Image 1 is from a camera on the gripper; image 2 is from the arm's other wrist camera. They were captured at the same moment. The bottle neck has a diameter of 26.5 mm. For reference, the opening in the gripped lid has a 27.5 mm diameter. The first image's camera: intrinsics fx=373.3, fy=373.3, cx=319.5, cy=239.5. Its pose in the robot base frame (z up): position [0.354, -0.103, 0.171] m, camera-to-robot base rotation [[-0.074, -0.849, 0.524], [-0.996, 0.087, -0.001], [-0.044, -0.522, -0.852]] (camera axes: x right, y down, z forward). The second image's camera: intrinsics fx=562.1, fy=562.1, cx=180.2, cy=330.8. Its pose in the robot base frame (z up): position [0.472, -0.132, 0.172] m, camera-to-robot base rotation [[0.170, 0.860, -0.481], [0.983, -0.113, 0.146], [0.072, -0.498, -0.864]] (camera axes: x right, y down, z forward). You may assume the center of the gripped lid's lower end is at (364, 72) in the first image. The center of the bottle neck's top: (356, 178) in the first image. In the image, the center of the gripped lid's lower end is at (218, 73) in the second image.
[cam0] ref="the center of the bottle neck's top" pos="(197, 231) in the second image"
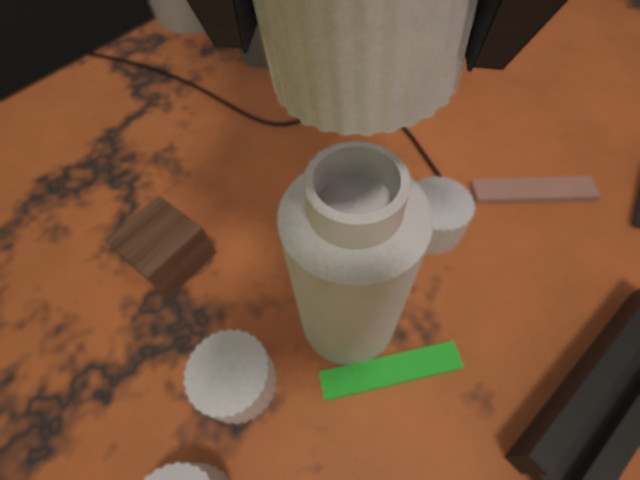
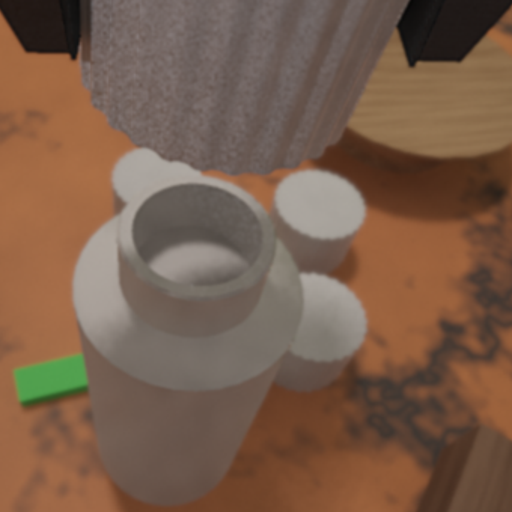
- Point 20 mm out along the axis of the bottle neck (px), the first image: (360, 112)
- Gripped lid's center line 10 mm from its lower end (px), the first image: (363, 14)
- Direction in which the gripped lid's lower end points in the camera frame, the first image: [0.11, 0.53, 0.84]
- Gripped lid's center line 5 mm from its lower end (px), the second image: (227, 34)
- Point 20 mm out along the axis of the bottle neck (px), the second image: (212, 134)
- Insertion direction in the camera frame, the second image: [-0.07, 0.50, 0.86]
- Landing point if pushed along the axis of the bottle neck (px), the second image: (195, 231)
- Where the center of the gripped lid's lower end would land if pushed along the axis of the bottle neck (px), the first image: (357, 178)

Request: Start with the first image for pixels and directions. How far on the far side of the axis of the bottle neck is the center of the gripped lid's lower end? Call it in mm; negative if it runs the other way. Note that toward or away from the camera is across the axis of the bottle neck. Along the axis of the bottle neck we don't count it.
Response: -0.1

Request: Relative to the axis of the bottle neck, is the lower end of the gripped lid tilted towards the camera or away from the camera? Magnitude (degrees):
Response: Towards, 1°

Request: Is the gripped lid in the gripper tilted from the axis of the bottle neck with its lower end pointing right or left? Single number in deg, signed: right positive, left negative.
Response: 4

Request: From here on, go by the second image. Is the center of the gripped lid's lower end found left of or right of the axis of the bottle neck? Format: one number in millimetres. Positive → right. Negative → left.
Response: -0.3
